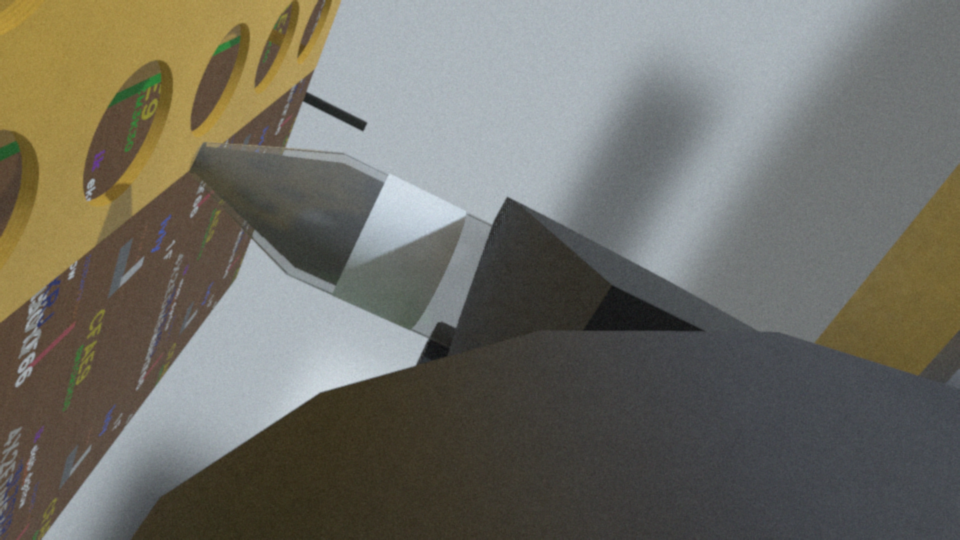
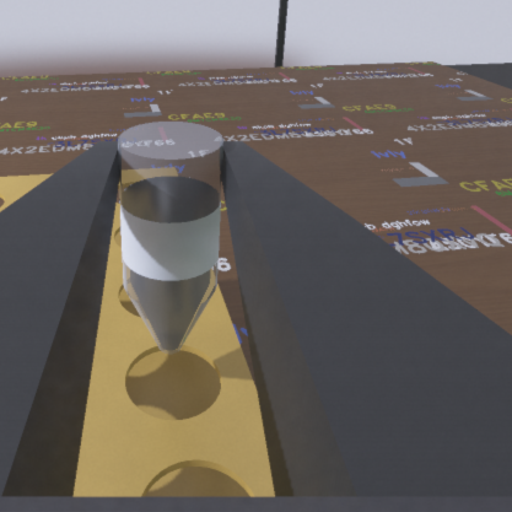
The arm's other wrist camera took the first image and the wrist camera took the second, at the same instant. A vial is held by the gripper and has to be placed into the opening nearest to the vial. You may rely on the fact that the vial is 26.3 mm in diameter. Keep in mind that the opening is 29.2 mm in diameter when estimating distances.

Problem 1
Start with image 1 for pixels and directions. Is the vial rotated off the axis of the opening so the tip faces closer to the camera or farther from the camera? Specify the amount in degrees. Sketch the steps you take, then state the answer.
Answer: If it were straight, the vial would be seen about 76° from end-on
It's seen about 76° from end-on
Its tail end leans 76 - 76 = 0°
Answer: 0°
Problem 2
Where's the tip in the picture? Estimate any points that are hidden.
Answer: (197, 158)
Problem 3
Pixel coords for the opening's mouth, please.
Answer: (131, 134)
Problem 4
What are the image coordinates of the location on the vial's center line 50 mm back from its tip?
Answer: (438, 271)
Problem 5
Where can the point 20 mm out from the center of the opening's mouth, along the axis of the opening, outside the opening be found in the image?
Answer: (236, 183)
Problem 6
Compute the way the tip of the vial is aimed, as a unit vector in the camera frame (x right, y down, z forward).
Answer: [-0.89, -0.42, -0.18]
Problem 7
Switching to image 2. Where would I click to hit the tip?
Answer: (170, 345)
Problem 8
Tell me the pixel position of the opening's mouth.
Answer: (173, 378)
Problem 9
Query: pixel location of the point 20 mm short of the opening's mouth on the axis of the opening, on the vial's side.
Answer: (173, 326)
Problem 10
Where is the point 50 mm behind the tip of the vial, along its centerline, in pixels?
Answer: (170, 195)
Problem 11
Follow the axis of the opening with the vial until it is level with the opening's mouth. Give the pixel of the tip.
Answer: (170, 376)
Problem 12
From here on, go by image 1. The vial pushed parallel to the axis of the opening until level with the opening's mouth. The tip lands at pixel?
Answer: (135, 128)
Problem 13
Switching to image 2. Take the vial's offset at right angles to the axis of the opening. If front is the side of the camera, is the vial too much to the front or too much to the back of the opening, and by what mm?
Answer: Too much to the back, 1.0 mm.
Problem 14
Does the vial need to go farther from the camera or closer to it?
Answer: Closer to the camera, by 1.0 mm.
